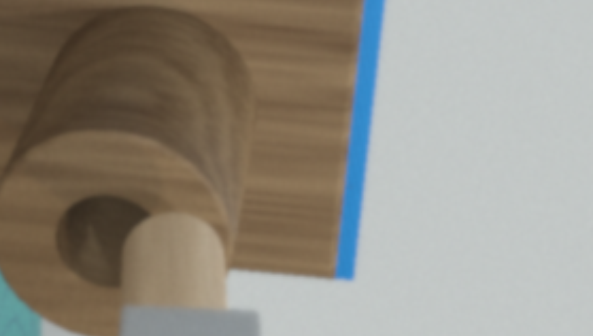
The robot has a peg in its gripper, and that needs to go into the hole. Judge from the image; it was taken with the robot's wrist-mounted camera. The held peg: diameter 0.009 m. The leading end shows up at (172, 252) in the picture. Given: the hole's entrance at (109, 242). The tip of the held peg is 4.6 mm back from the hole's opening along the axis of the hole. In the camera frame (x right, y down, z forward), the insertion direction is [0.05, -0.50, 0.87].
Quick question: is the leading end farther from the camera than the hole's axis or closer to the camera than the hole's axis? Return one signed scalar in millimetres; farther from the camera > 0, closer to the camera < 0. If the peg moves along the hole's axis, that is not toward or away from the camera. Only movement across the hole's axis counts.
-3.7
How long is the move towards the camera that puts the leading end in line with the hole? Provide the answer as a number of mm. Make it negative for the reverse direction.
-3.7
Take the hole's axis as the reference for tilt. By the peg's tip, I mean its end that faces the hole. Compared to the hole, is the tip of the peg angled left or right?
Left.
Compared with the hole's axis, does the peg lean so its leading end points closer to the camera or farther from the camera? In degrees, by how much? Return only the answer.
Farther, 4.7°
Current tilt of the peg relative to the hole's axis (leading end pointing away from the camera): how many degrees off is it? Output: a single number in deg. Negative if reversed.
4.7
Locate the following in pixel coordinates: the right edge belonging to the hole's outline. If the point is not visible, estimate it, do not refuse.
(162, 256)
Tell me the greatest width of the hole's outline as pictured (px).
110 px
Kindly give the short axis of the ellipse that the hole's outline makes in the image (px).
91 px
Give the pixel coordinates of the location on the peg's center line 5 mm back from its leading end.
(173, 280)
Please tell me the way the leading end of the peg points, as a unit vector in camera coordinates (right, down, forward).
[-0.09, -0.46, 0.88]
